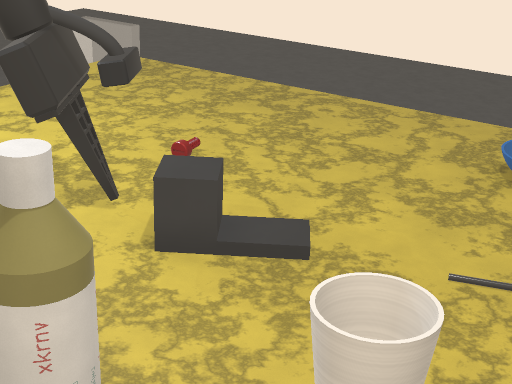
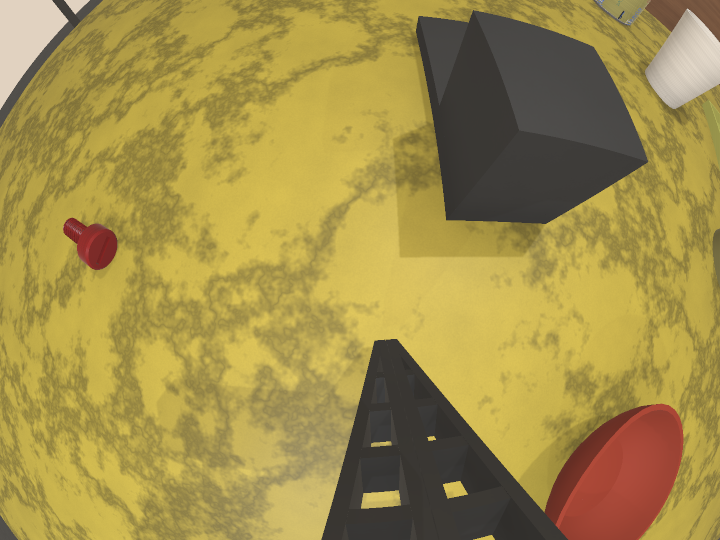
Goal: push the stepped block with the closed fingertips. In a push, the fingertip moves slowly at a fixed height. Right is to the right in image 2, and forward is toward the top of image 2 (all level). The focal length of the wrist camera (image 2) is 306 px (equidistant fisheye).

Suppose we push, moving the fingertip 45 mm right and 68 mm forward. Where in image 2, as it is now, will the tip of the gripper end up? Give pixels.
[483, 186]

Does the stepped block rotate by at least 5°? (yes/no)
no
